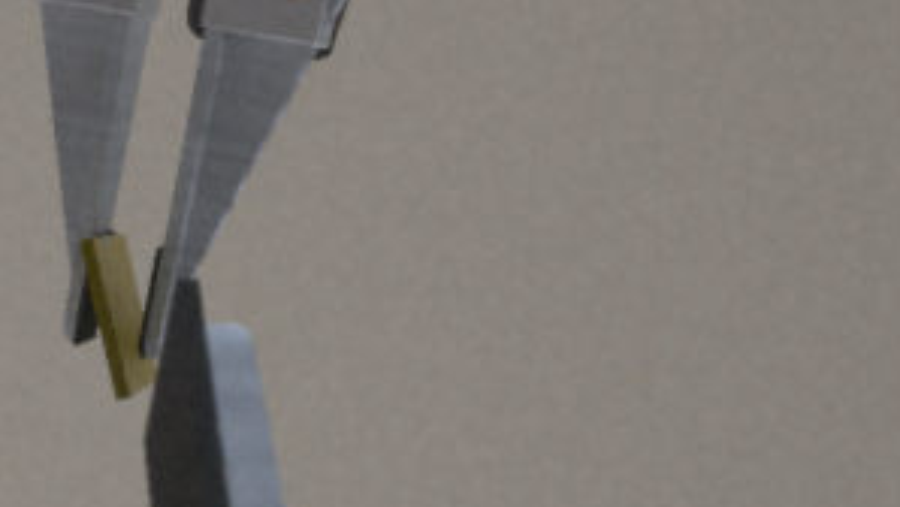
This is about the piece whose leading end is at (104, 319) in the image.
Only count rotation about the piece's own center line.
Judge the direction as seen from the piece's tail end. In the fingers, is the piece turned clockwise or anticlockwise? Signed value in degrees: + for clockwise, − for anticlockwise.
25

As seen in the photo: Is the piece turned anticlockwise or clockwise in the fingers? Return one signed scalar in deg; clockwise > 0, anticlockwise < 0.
-25

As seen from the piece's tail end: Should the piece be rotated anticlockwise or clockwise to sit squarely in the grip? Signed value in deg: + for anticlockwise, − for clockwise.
25
